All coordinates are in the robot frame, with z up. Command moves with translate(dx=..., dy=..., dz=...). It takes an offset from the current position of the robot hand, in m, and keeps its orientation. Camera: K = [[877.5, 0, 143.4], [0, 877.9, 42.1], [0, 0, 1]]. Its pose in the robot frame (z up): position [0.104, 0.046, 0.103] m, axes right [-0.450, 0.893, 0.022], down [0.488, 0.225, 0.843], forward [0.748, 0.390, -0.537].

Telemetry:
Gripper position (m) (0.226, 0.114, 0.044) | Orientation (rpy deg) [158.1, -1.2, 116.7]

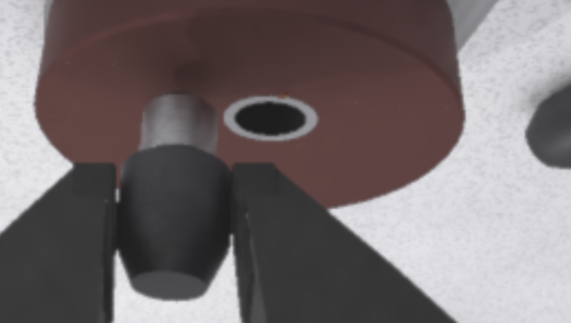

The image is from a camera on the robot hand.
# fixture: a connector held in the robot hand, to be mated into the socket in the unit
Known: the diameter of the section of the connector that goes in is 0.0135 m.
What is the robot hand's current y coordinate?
0.114 m

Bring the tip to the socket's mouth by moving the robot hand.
translate(dx=0.000, dy=0.020, dz=-0.002)

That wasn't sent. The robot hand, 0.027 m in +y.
translate(dx=0.000, dy=0.027, dz=0.000)
